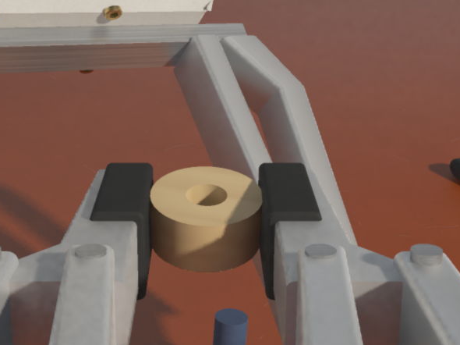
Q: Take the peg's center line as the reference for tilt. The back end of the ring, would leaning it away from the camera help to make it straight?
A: Yes

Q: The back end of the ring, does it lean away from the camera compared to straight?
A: No

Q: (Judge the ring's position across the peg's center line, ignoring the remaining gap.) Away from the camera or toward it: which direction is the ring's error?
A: Toward the camera.

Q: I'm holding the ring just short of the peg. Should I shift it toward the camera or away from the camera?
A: I should shift it away from the camera.

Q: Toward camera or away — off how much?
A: 1 mm toward the camera.

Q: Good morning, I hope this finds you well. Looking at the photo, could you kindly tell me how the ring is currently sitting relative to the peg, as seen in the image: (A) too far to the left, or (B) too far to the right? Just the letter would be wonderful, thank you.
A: A

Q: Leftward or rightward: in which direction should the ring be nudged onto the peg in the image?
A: Rightward

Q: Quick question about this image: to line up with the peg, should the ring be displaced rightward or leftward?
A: It should be displaced rightward.

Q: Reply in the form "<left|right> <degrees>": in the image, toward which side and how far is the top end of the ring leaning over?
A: left 2
